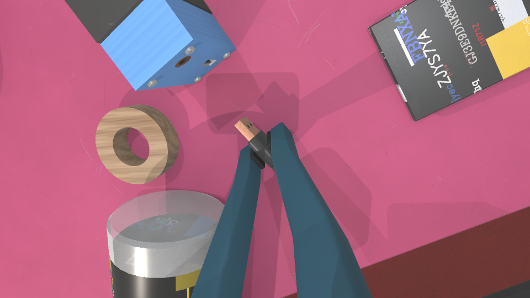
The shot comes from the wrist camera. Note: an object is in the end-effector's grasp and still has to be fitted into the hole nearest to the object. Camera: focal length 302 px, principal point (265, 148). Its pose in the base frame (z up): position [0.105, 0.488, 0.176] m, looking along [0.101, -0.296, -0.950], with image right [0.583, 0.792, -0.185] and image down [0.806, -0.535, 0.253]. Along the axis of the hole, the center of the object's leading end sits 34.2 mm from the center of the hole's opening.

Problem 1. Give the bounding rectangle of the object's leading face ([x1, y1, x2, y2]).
[233, 116, 245, 125]
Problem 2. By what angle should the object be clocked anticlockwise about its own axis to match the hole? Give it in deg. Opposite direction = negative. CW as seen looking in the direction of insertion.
-1.5
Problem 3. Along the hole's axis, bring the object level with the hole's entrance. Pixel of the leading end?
(202, 69)
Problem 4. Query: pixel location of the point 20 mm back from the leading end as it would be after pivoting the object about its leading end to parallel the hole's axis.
(260, 149)
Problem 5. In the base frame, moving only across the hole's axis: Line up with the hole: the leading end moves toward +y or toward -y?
+y
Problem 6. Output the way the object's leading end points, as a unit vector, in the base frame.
[-0.99, -0.14, 0.00]
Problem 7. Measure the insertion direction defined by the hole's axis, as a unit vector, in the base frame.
[-1.00, 0.00, 0.00]
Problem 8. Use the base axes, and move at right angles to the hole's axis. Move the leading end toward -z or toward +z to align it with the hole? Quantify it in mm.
+z, 1.5 mm
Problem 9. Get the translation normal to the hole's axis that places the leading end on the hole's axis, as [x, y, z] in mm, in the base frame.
[0.0, 5.5, 1.5]
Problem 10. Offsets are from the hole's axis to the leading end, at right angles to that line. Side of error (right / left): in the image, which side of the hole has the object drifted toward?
Left
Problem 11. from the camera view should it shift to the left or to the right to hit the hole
to the right
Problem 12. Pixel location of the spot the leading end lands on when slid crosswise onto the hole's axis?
(246, 115)
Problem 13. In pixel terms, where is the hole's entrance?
(209, 62)
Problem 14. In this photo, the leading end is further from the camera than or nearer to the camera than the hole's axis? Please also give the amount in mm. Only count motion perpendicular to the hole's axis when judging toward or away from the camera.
Unclear from this view: somewhere between 1.0 mm nearer and 9.0 mm further. A closer look or another angle would help.
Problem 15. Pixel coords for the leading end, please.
(239, 120)
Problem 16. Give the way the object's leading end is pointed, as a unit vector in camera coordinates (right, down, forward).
[-0.69, -0.73, -0.06]
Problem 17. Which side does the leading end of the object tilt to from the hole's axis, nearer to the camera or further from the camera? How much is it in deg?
further, 2.5°
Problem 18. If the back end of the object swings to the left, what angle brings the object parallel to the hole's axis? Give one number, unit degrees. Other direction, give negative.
7.5
